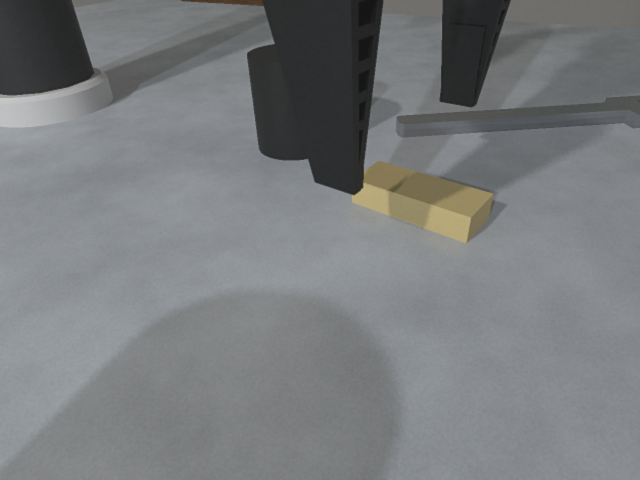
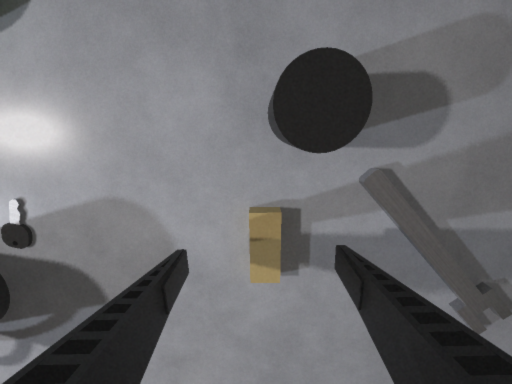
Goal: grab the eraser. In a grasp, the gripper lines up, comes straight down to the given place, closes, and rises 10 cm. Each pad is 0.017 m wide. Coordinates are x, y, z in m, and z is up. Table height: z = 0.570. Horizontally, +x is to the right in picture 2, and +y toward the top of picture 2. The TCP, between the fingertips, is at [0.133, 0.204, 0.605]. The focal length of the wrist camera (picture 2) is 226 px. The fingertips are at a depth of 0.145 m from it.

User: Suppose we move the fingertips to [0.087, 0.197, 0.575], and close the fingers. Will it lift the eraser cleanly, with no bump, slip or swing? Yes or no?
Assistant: No

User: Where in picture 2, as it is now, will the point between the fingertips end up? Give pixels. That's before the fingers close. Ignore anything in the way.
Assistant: [200, 246]
